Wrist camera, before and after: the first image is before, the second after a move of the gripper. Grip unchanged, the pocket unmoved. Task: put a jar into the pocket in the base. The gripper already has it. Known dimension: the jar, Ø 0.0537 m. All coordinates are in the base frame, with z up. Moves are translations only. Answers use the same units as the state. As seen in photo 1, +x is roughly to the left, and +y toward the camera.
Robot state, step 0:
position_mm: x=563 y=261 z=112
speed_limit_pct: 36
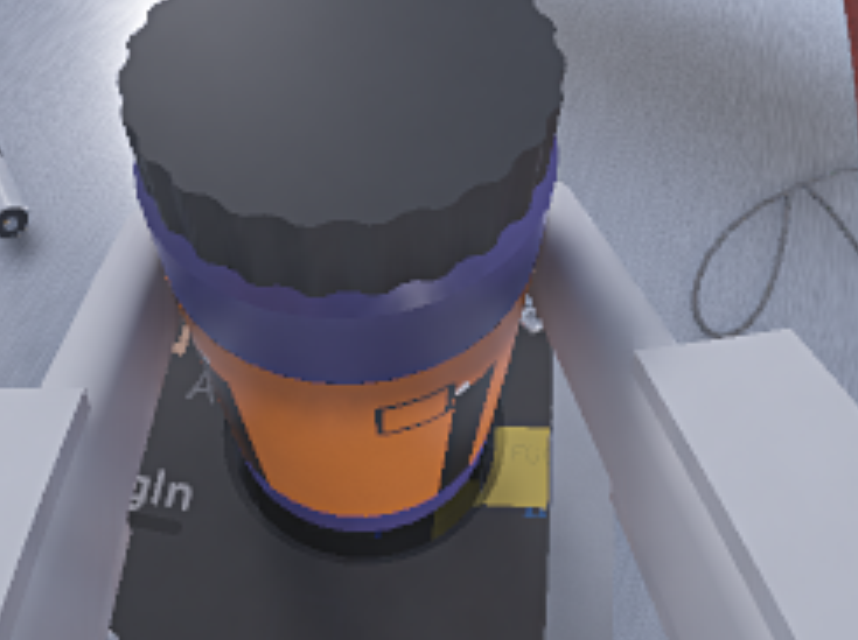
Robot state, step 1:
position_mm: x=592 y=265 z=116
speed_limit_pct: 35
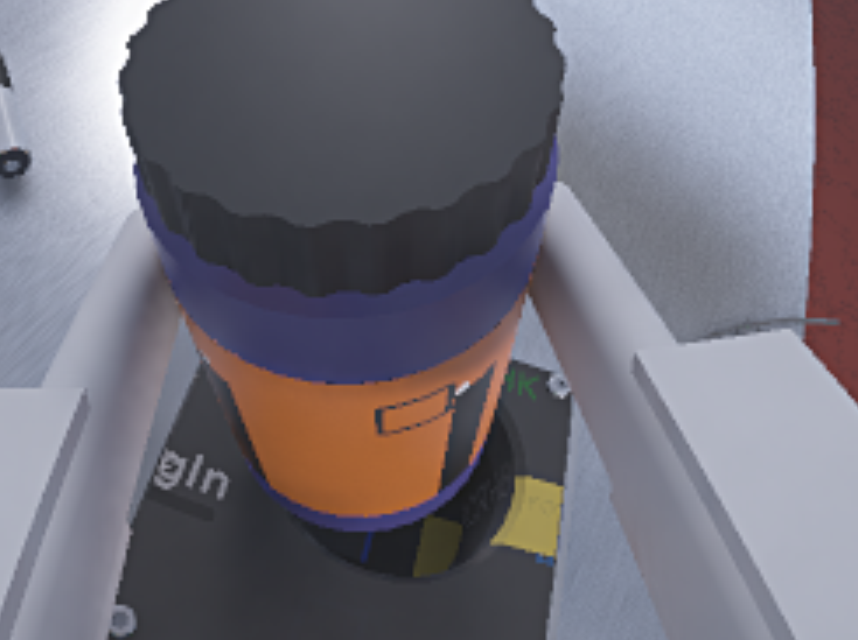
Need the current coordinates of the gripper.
x=592 y=265 z=116
